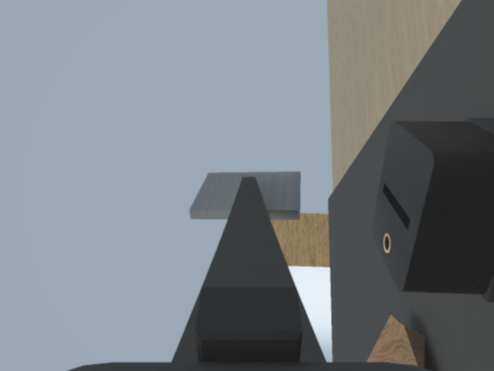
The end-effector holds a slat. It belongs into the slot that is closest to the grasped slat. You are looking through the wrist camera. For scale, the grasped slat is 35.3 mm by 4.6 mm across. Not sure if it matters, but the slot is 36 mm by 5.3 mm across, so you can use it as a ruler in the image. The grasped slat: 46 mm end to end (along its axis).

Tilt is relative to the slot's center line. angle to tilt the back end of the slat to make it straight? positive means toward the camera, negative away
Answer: +6°

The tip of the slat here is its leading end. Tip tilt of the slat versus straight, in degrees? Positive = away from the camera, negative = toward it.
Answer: -6°

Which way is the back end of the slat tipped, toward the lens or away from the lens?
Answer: Away from the lens

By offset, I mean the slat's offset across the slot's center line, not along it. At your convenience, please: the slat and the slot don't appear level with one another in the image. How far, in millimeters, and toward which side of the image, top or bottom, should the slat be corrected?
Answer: Toward the bottom, 4 mm

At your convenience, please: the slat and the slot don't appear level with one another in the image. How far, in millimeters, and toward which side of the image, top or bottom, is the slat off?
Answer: Toward the top, 4 mm

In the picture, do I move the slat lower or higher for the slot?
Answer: Move it lower in the picture.

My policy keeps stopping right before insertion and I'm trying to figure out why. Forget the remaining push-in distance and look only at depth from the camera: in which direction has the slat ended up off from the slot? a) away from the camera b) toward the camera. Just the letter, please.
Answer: b

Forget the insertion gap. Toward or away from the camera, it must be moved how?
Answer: Away from the camera

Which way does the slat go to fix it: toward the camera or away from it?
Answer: Away from the camera, 4 mm.
